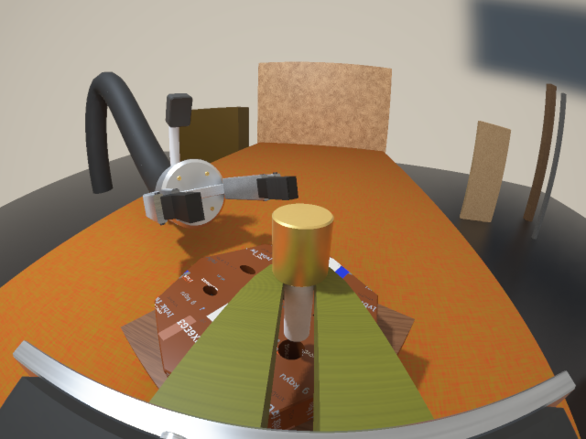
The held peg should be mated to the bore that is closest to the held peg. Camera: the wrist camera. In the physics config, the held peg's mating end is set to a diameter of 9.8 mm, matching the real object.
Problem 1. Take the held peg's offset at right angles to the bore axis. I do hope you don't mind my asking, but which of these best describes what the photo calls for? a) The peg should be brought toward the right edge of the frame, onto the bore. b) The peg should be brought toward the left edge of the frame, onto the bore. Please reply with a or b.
b
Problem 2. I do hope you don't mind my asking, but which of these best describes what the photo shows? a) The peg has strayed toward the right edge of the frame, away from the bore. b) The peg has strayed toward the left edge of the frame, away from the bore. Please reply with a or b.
a
